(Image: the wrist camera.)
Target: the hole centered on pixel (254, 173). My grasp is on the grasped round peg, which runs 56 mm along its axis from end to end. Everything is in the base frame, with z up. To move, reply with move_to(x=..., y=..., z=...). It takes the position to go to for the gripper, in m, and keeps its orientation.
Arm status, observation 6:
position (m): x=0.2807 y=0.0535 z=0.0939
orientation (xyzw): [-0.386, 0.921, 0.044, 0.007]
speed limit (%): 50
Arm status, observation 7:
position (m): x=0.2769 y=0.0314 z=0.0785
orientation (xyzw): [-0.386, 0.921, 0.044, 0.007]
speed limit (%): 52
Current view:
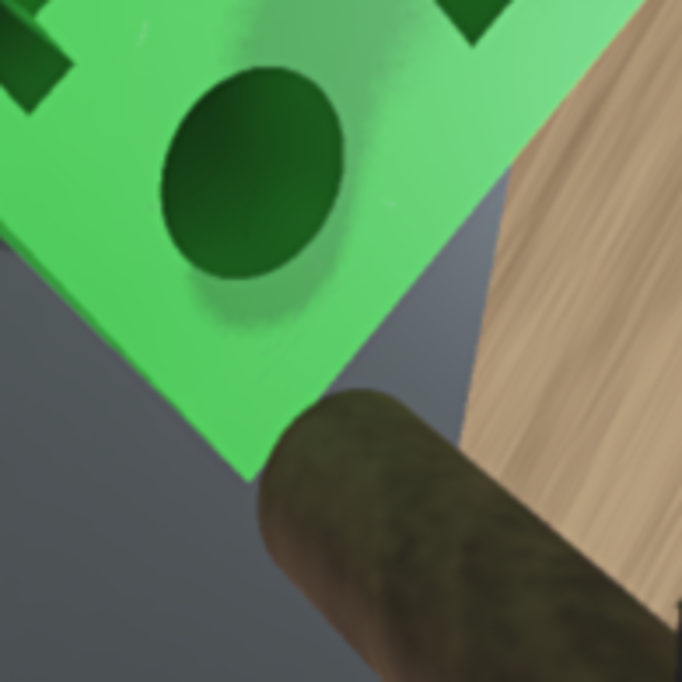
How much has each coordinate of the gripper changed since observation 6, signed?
x=-0.0038 y=-0.0221 z=-0.0154
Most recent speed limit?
52%
